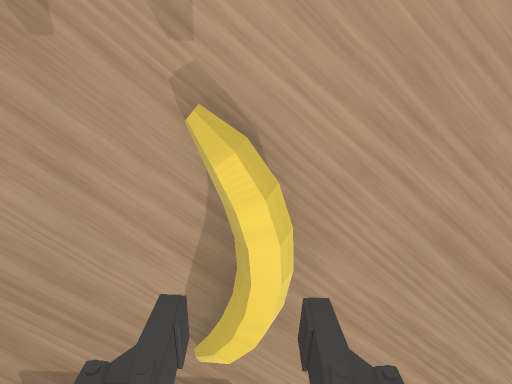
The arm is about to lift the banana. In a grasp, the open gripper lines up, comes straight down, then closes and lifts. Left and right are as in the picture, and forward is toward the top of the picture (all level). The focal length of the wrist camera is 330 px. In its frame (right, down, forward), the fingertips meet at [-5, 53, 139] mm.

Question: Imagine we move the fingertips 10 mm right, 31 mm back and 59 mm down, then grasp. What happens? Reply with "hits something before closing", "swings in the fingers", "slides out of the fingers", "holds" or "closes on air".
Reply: holds

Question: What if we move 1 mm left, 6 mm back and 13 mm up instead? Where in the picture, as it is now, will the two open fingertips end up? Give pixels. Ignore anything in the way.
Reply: [182, 353] and [301, 356]

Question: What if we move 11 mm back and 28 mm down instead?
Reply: [199, 288] and [291, 290]
